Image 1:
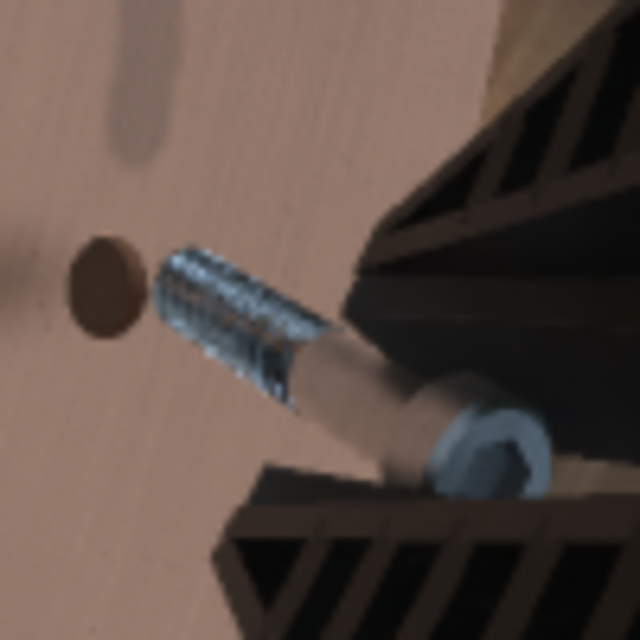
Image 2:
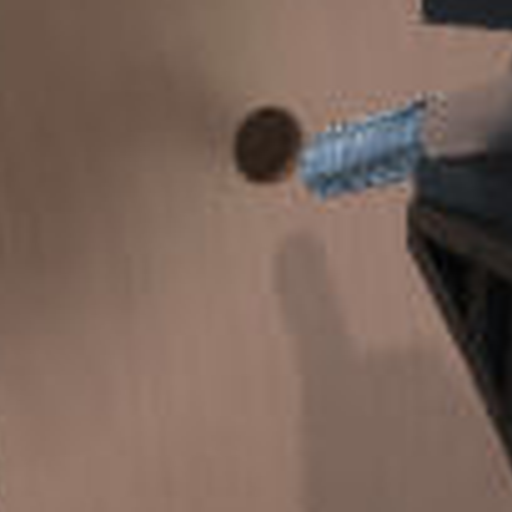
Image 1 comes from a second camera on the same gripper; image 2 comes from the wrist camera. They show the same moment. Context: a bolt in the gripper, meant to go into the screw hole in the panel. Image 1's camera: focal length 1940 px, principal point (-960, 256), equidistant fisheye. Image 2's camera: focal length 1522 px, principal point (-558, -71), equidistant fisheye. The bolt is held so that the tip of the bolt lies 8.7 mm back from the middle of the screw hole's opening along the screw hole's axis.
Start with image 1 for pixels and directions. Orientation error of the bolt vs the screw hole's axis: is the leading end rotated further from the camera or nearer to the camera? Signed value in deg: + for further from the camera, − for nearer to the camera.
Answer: +8
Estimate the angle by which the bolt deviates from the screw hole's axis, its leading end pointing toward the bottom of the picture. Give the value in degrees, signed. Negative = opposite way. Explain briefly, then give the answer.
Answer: Leading end at (185, 287)
30 mm back along its center line: (462, 463)
If it were straight, that would be at (553, 322)
The difference has a component of 148.6 px toward the bottom of the picture
At about 22.5 px/mm, that's 148.6 / 22.5 = 6.6 mm
Its tail end leans asin(6.6 / 30) = 13° that way, so its leading end points toward the top of the picture
Final answer: -13
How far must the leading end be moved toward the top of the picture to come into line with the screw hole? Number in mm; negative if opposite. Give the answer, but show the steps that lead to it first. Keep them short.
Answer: Leading end at (185, 287), screw hole at (107, 287)
Gap along the axis ≈ 8.7 mm
Pushed straight in, it lands at (103, 279)
Its miss has a component of 7.6 px toward the top of the picture
Scale that way ≈ 16.27 px/mm
Offset = 7.6 / 16.27 = 0.5 mm
Final answer: -0.5
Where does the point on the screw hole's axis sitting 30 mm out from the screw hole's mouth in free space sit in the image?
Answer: (434, 320)
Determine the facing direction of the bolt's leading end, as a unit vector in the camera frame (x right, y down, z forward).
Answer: [0.10, -0.25, 0.96]
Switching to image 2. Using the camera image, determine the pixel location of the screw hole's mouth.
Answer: (269, 146)
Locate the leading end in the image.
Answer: (325, 164)
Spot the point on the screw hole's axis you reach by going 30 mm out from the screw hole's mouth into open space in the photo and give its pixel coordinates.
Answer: (474, 209)
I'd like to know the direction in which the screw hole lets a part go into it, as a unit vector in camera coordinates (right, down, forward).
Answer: [0.07, 0.00, 1.00]
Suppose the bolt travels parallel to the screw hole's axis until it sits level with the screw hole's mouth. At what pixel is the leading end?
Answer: (274, 149)
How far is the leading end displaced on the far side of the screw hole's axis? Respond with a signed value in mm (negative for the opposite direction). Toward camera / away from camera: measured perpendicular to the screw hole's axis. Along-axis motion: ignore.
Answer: +0.6
